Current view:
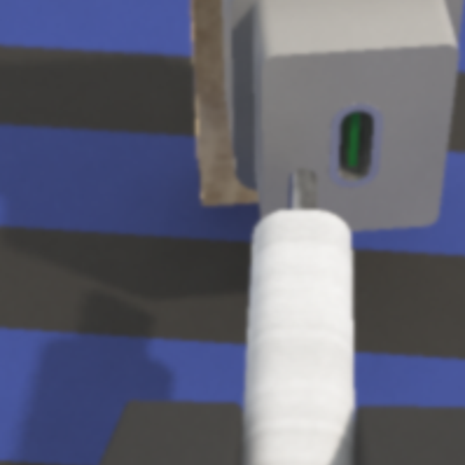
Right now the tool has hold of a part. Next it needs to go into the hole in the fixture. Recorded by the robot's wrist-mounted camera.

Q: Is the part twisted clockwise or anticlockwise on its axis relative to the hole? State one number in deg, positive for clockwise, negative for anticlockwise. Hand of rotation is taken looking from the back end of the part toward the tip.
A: 0
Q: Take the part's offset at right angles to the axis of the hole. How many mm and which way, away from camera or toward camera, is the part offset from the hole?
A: 1.8 mm away from the camera.
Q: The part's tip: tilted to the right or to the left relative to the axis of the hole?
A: Right
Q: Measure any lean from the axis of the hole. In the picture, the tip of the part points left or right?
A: right
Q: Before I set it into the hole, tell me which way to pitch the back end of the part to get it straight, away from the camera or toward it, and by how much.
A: Away from the camera by 6°
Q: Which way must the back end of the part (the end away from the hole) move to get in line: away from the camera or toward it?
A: Away from the camera
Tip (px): (302, 201)
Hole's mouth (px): (355, 146)
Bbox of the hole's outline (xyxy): [338, 110, 374, 180]
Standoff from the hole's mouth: 3.8 mm
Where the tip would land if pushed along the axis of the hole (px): (297, 171)
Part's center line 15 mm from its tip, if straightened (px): (323, 332)
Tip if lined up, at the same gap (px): (361, 176)
